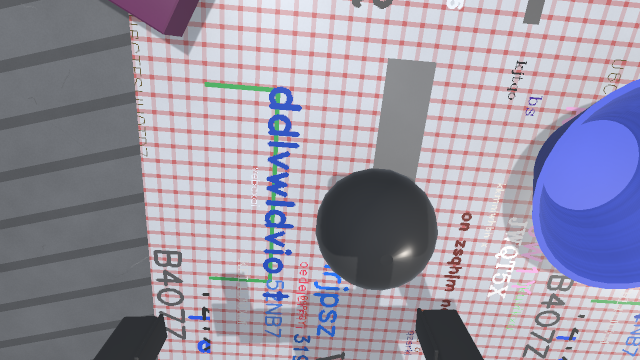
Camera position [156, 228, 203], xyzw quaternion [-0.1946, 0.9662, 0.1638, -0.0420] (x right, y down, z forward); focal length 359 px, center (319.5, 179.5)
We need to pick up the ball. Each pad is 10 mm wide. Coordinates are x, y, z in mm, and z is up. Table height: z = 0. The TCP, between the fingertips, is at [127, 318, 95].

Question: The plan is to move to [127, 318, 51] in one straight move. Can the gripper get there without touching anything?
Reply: No.

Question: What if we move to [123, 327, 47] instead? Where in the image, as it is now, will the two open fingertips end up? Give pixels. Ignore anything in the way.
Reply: [206, 273] and [389, 269]

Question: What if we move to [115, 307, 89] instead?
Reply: [210, 301] and [454, 296]

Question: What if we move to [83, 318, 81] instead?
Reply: [281, 332] and [498, 327]

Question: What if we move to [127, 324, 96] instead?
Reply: [160, 338] and [409, 332]

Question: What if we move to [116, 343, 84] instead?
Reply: [186, 357] and [403, 352]

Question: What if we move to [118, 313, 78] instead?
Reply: [205, 292] and [428, 287]

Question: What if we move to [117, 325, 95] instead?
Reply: [187, 346] and [431, 340]
